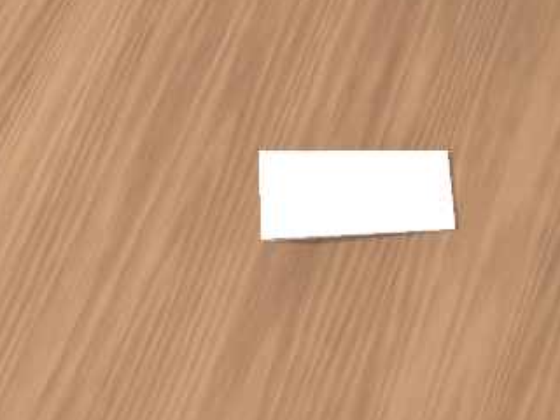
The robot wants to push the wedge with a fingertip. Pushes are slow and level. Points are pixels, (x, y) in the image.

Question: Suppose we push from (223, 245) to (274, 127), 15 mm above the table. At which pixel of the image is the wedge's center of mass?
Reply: (335, 195)

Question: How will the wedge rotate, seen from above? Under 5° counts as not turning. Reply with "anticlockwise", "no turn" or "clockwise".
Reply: clockwise
